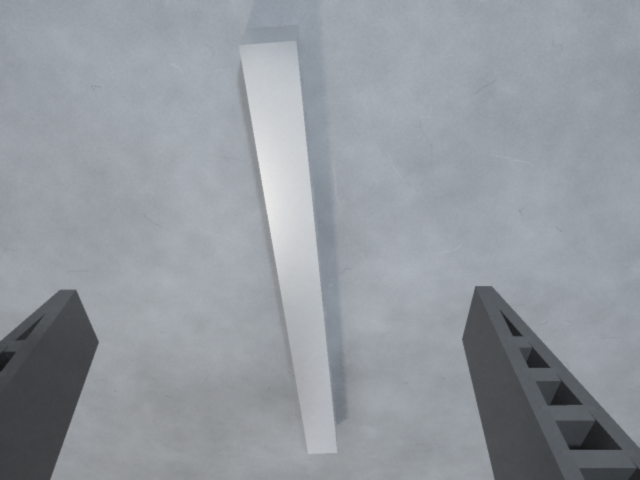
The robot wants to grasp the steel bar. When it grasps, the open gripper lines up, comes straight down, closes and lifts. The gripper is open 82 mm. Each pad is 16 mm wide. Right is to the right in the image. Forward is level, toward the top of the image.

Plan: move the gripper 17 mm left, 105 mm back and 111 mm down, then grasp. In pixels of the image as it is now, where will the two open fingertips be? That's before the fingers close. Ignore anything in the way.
[190, 298] and [347, 296]

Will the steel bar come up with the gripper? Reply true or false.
true

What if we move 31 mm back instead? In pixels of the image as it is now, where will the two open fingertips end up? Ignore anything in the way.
[122, 399] and [445, 397]

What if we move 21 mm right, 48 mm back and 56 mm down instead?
[241, 293] and [466, 291]
